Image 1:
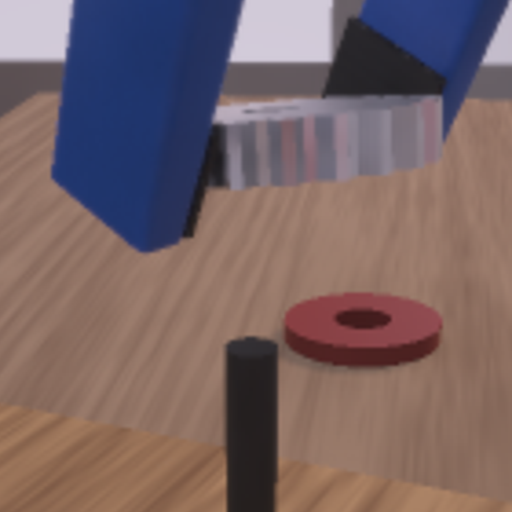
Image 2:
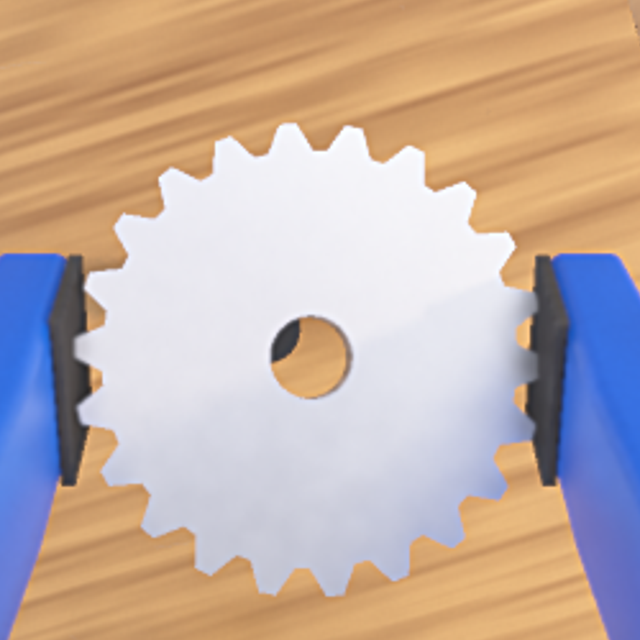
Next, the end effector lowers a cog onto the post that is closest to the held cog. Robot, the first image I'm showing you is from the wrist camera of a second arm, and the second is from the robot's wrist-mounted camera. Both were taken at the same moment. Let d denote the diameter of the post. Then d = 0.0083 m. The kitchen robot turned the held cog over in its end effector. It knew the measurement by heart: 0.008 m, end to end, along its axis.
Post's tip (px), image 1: [251, 346]
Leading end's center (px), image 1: [273, 168]
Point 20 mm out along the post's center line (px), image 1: [251, 215]
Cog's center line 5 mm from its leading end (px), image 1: [271, 131]
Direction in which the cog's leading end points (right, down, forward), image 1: [0.07, 0.91, 0.40]
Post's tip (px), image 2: [266, 329]
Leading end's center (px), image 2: [306, 357]
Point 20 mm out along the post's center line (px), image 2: [262, 351]
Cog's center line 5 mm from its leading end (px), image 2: [309, 357]
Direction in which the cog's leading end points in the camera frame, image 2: [-0.06, 0.09, 0.99]
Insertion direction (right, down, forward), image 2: [0.00, -0.05, 1.00]
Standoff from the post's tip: 26 mm
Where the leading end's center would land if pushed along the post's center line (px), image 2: [306, 329]
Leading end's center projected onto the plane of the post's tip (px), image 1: [272, 338]

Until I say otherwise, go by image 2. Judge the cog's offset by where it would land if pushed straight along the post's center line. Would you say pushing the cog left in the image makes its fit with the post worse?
No

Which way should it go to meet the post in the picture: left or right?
Left

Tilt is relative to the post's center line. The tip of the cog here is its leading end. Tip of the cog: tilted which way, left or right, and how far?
3° to the left

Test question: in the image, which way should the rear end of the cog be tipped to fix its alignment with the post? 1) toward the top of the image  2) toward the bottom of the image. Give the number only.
2

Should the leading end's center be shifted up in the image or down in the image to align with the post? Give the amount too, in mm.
0 mm

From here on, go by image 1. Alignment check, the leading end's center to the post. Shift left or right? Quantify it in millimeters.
Left, 3 mm

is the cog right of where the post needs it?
yes
